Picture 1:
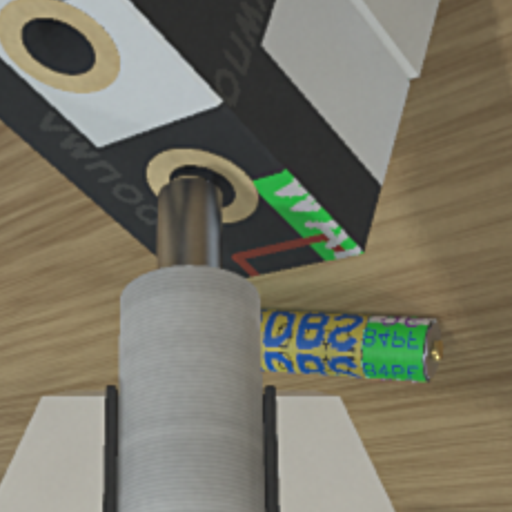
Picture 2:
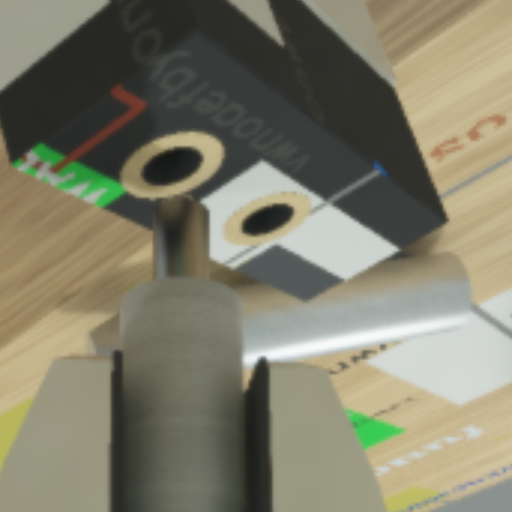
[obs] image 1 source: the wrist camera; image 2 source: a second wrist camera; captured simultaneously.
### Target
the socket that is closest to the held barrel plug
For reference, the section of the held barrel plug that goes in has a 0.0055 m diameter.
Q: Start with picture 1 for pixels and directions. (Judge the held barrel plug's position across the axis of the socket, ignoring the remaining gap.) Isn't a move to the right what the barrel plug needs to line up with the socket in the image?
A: Yes

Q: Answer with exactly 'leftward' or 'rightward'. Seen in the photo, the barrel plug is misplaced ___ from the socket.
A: leftward

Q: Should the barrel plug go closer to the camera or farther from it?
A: Farther

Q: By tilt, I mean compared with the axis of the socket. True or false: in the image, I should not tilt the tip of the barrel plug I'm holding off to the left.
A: True

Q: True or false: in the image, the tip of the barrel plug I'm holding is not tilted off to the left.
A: False
